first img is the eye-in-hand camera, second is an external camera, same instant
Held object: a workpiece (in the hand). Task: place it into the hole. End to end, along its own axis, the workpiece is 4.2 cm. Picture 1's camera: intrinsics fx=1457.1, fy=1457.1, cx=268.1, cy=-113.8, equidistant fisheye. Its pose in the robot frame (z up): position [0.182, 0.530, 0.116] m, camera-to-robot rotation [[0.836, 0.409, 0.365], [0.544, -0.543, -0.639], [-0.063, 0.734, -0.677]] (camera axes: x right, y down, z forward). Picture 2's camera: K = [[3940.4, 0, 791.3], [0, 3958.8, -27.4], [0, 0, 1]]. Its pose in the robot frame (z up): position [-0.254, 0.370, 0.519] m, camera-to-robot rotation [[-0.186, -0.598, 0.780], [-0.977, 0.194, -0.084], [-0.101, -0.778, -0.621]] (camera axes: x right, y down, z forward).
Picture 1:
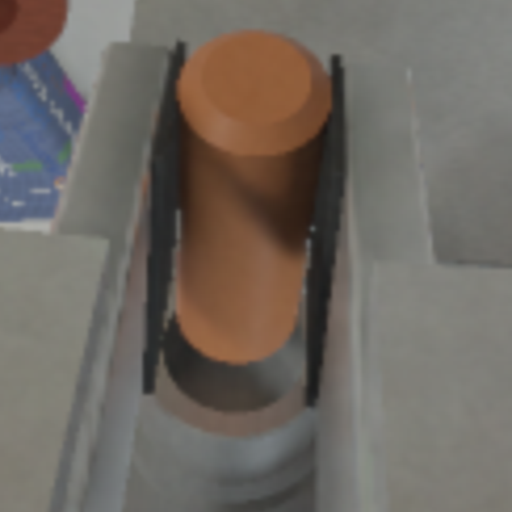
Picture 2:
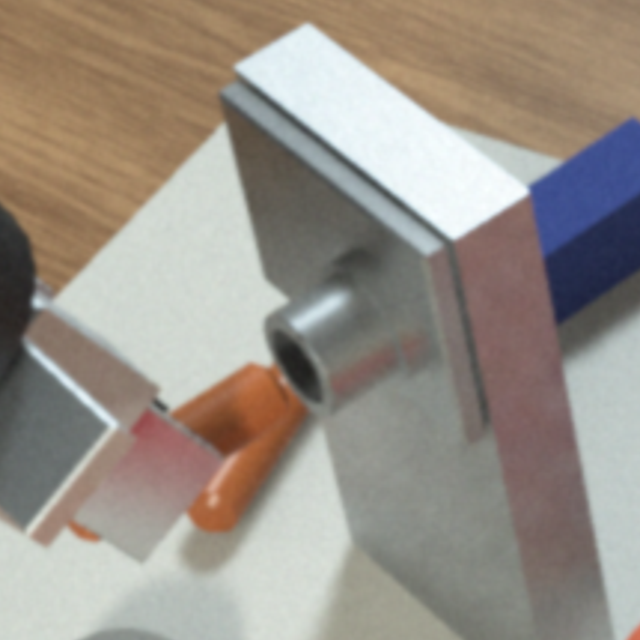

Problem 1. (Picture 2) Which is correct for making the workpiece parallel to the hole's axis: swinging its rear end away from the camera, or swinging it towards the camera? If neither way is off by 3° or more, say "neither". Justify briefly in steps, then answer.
Leading end at x=275, y=387
10 mm back along its center line: x=227, y=417
If it were straight, that would be at x=227, y=417
The difference has a component of 0.0 px away from the camera
At about 1.76 px/mm, that's 0.0 / 1.76 = 0.0 mm
Its rear end leans asin(0.0 / 10) = 0° that way
So: neither

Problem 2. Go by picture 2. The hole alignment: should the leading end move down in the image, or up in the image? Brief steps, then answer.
Leading end at x=275, y=387, hole at x=297, y=366
Gap along the axis ≈ 5.1 mm
Pushed straight in, it lands at x=299, y=371
Its miss has a component of 5.2 px down in the image
Scale that way ≈ 5.81 px/mm
Offset = 5.2 / 5.81 = 0.9 mm
So: Up

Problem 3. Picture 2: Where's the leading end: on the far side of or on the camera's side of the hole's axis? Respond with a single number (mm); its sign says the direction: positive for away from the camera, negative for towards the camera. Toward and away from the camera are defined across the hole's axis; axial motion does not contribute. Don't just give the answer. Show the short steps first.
Picture 2: leading end at x=275, y=387, hole at x=297, y=366
Picture 1: leading end at x=236, y=315, hole at x=234, y=347
Let g be the gap along the axis, d the offset away from picture 2's camera, and s the offset downward in picture 2
s ≈ 0.9 mm
In picture 2 it looks 5.1 mm out along the axis: 0.95 g + 0.32 d = 5.1
In picture 1 it looks 0.0 mm across the axis (right is positive): 0.7 d - 0.71 s = 0.0
Solving: g = 5.1 mm, d = 0.9 mm
So: 0.9
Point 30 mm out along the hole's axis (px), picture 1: x=246, y=204
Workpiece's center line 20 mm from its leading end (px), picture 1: x=244, y=220
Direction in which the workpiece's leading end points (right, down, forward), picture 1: [-0.05, 0.67, 0.74]
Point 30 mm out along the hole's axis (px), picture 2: x=153, y=458
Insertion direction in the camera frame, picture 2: [0.75, -0.47, 0.46]
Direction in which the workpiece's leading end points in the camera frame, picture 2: [0.75, -0.47, 0.46]
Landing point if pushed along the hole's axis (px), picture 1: x=234, y=336

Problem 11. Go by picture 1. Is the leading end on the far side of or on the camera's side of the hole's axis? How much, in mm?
1.2 mm to the far side

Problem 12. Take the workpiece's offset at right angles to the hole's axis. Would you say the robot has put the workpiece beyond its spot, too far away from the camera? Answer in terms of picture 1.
Yes
